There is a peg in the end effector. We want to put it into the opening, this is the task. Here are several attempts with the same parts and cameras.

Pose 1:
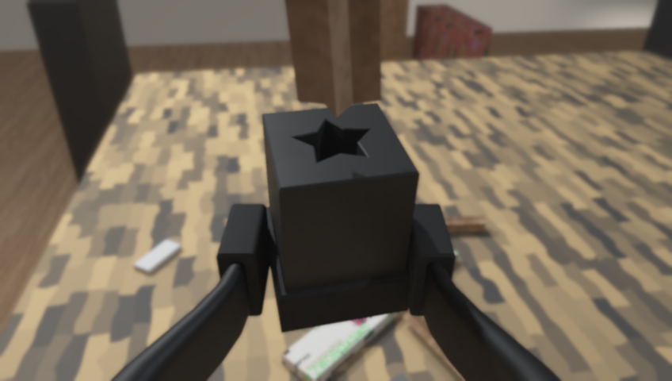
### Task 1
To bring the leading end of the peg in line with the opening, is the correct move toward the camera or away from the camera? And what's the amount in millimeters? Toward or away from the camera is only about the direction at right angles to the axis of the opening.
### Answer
away, 2 mm
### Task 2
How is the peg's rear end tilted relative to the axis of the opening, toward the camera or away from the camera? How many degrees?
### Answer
toward, 2°
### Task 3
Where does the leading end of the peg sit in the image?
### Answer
[340, 94]
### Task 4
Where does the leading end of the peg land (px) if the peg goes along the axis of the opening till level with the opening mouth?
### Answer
[338, 146]

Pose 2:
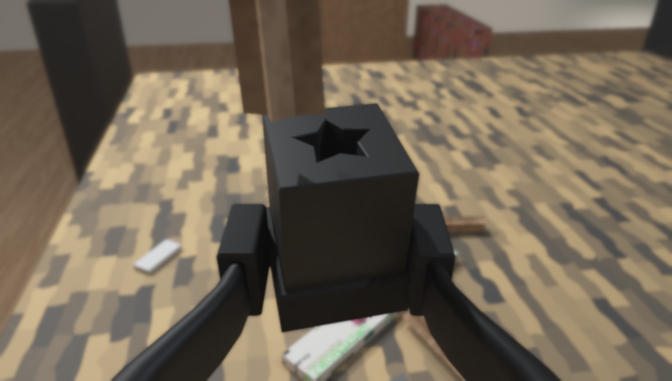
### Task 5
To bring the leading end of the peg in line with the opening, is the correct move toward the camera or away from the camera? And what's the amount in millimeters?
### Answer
away, 7 mm
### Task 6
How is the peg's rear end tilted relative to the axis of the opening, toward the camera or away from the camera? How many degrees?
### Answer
away, 15°
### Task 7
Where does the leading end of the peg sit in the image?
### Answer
[288, 110]
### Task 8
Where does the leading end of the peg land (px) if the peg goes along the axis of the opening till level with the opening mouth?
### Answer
[290, 160]

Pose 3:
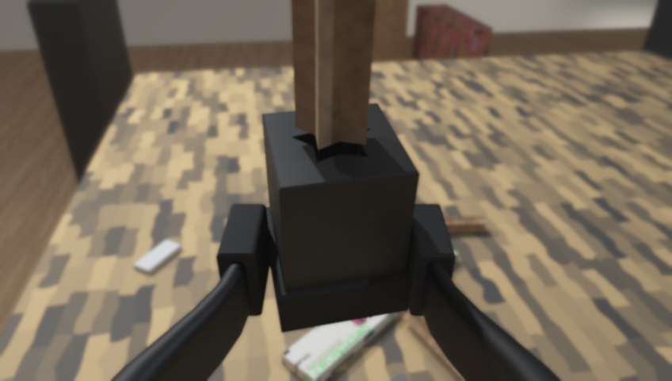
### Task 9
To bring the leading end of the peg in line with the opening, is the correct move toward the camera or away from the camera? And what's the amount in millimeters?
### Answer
0 mm
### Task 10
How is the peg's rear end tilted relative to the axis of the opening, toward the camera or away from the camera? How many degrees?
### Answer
0°
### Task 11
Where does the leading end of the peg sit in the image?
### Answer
[334, 129]
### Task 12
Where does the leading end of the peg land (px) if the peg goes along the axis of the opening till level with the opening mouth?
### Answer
[334, 139]

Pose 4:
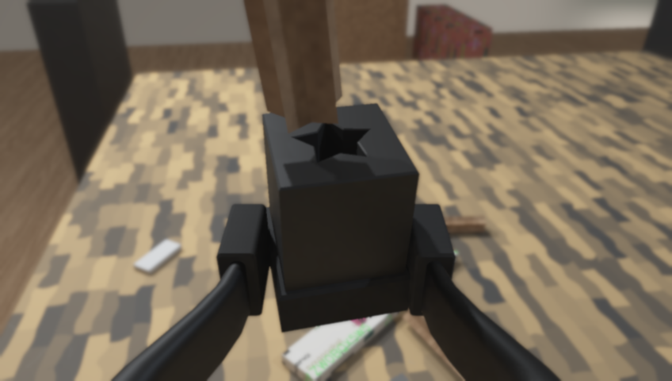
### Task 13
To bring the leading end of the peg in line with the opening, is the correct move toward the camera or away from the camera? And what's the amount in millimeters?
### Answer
away, 1 mm
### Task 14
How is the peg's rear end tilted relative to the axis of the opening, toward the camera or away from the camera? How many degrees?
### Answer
toward, 3°
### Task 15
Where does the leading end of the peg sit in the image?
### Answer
[307, 110]
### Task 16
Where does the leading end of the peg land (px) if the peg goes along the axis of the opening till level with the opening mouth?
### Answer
[307, 142]

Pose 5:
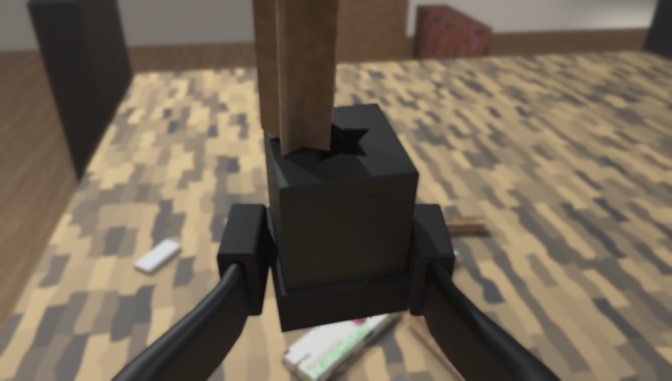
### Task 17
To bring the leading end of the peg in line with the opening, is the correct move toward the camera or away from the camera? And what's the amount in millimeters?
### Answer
toward, 1 mm
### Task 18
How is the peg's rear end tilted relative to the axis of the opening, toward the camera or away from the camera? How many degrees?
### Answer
toward, 8°
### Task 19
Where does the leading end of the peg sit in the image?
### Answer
[299, 132]
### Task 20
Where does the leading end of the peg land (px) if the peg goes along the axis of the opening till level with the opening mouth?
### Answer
[300, 136]

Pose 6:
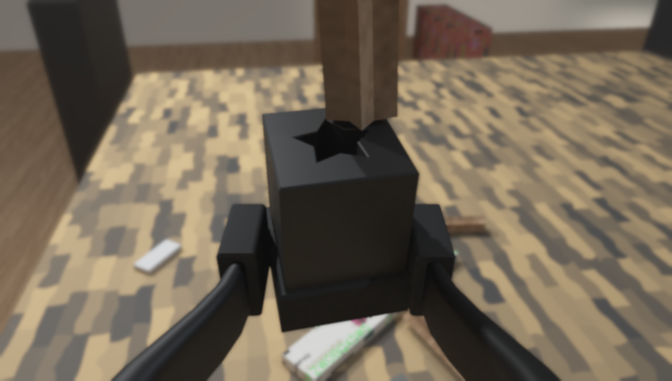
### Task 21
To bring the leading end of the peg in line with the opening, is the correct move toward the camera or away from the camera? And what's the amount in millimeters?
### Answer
toward, 9 mm
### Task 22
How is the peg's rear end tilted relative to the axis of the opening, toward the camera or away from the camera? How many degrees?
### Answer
away, 4°
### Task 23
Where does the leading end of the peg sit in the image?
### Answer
[361, 113]
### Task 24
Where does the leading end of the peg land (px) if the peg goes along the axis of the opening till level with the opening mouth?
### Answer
[361, 117]
